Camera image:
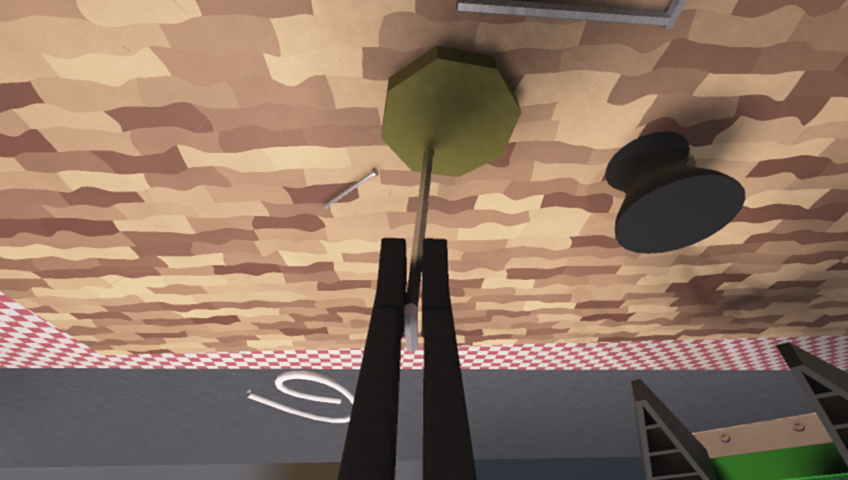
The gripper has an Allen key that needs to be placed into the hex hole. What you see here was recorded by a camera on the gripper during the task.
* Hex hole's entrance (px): (429, 153)
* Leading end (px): (428, 153)
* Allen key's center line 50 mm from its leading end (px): (417, 254)
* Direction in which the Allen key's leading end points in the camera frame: [0.08, -0.79, 0.61]
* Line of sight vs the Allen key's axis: 40°
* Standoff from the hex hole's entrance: 2.9 mm
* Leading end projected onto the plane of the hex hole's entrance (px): (428, 148)
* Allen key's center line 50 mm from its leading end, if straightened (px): (434, 253)
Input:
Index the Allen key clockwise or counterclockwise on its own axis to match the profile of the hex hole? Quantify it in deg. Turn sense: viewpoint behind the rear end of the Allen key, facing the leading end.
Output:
Unclear from this view: somewhere between 5° clockwise and 23° counterclockwise. I'd look again from closer, or from another side.
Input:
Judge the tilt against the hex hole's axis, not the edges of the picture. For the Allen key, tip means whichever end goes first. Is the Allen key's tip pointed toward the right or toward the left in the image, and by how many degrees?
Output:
Toward the right, 6°
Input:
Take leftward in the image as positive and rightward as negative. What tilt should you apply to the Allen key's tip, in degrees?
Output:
6°
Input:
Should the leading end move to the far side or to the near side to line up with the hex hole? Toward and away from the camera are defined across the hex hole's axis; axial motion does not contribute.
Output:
Far side
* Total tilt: 6°
